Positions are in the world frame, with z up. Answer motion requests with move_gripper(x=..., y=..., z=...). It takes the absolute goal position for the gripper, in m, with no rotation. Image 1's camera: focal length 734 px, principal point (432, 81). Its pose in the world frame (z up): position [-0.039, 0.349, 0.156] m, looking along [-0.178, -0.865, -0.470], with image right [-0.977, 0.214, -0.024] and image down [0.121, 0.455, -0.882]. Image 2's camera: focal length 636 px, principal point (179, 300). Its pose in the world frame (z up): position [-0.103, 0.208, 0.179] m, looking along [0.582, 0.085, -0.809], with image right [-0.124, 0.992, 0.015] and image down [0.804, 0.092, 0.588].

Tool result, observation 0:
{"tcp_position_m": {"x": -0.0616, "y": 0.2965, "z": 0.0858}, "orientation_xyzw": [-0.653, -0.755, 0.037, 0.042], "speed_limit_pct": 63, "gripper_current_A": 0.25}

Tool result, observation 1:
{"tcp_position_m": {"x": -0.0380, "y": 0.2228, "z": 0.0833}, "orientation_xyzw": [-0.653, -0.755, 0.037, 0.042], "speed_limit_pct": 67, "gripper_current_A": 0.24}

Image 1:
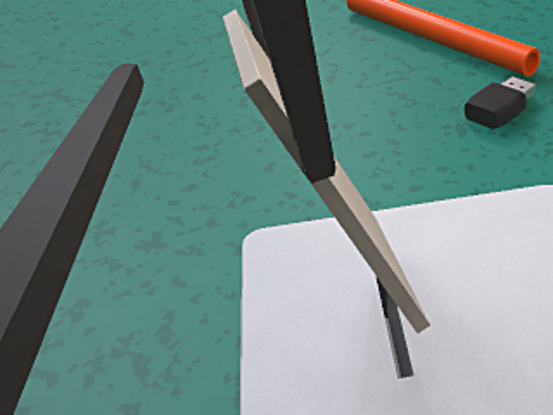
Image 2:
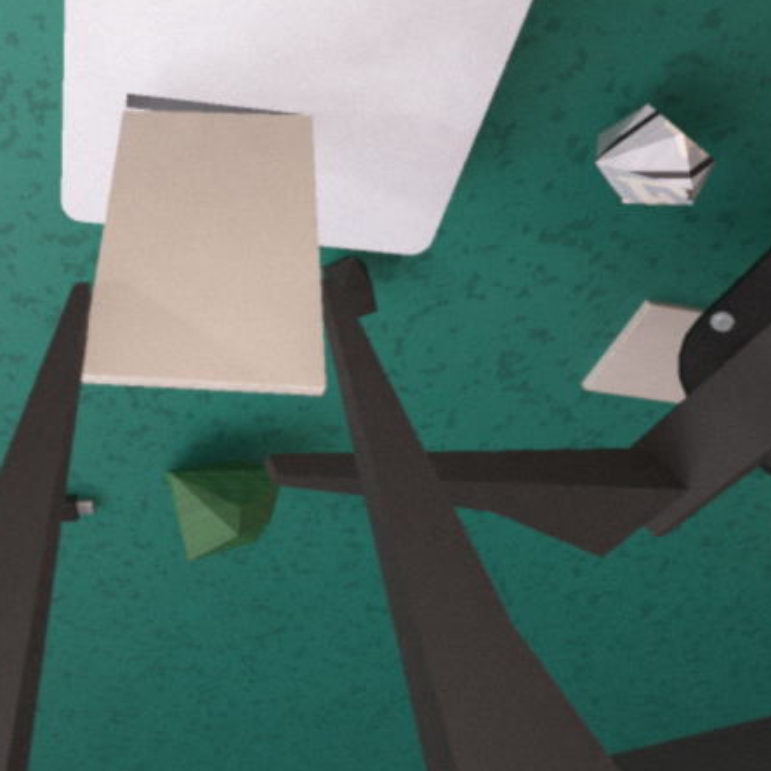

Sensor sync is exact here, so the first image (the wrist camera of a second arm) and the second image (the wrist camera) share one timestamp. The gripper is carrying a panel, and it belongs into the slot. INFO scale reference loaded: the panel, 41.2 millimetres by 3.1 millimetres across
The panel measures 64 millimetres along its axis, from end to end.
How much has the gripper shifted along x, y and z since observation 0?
{"x": 0.0236, "y": -0.0737, "z": -0.0025}
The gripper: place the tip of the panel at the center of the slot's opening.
move_gripper(x=-0.0362, y=0.2233, z=0.0739)
